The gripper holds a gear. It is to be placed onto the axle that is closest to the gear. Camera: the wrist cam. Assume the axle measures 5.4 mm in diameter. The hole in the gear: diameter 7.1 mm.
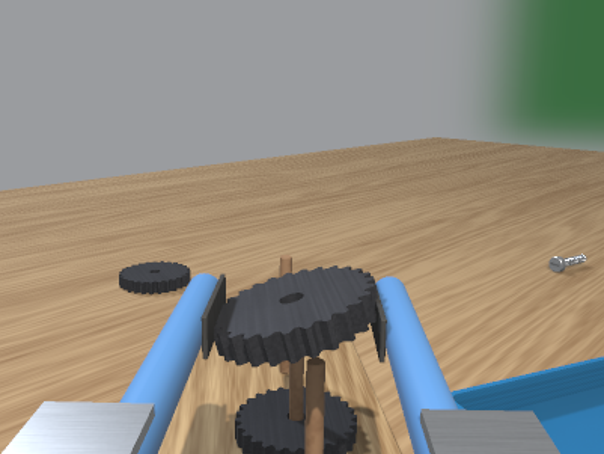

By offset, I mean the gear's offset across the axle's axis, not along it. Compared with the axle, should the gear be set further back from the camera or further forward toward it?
Further back
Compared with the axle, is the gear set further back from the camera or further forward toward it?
Further forward
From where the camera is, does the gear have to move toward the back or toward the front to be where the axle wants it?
back
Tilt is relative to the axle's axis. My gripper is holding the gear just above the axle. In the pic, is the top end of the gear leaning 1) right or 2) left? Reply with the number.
2
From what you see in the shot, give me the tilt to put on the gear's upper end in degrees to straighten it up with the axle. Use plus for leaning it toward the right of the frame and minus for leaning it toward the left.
14.9°
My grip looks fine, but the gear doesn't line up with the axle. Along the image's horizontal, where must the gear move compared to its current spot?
To the right of it.
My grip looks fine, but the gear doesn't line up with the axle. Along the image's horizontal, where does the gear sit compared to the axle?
To the left of it.
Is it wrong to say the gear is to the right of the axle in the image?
Yes
